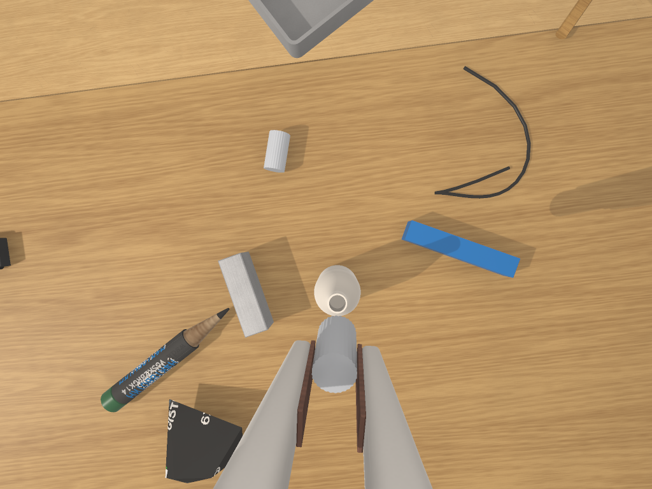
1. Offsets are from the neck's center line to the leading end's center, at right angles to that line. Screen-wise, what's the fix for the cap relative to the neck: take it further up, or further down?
Take it further up on the screen.
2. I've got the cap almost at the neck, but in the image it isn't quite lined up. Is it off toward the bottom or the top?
bottom
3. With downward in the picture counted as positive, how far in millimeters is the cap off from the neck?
+3 mm
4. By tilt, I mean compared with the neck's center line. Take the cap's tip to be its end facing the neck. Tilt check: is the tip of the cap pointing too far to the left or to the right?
right
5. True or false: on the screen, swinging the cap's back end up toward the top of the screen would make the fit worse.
False
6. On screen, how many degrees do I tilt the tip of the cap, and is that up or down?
15°, down
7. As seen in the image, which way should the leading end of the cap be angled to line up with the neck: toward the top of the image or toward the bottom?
bottom
